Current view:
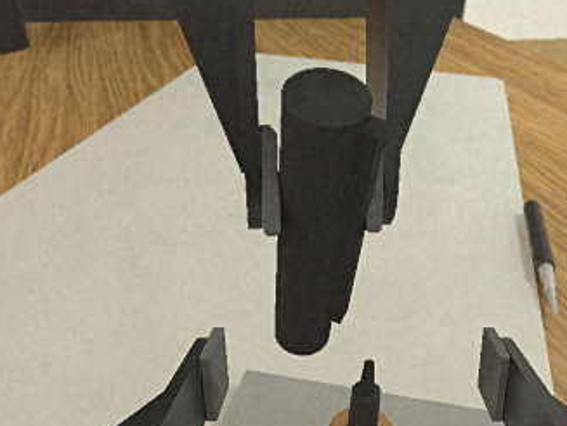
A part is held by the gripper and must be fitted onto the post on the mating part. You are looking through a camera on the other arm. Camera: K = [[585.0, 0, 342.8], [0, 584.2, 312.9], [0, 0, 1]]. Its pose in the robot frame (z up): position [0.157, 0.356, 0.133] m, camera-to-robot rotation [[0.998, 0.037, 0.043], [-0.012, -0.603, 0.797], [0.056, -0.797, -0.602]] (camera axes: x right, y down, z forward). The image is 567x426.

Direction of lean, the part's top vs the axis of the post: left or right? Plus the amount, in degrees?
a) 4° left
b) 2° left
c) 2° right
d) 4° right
d
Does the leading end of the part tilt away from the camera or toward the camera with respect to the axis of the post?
away
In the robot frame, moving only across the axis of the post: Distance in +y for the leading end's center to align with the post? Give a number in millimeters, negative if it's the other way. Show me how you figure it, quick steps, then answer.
Move right ≈ 13.9 mm, along [1.00, -0.04, 0.00]
Move away from the camera ≈ -0.8 mm, along [0.04, 1.00, 0.00]
y: 13.9 × -0.04 + -0.8 × 1.0 = -1.4 mm
Final answer: -1.4
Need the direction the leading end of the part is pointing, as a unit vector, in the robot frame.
[-0.06, 0.34, -0.94]
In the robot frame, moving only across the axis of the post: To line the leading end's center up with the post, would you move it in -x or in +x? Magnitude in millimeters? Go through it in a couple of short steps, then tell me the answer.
Move right ≈ 13.9 mm, along [1.00, -0.04, 0.00]
Move away from the camera ≈ -0.8 mm, along [0.04, 1.00, 0.00]
x: 13.9 × 1.0 + -0.8 × 0.04 = 13.9 mm
Final answer: +x, 13.9 mm
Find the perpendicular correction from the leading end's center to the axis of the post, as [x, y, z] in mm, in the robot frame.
[13.8, -1.4, 0.0]
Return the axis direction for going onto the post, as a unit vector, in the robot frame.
[0.00, 0.00, -1.00]
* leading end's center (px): [302, 332]
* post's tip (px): [369, 362]
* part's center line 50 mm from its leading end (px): [323, 132]
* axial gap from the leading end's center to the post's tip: 6.2 mm
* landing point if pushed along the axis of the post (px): [301, 355]
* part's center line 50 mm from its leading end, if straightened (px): [306, 68]
